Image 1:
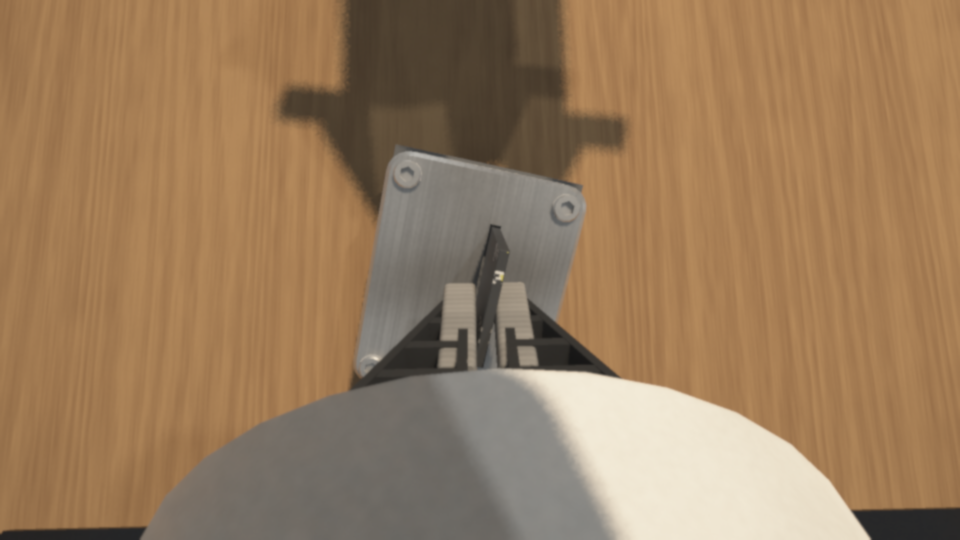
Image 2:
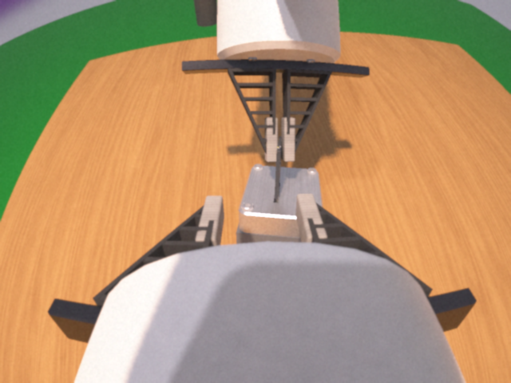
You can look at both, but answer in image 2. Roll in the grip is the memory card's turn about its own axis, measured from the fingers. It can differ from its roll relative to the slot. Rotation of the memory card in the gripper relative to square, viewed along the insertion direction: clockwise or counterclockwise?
Clockwise

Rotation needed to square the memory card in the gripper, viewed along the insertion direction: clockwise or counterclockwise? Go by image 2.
Counterclockwise
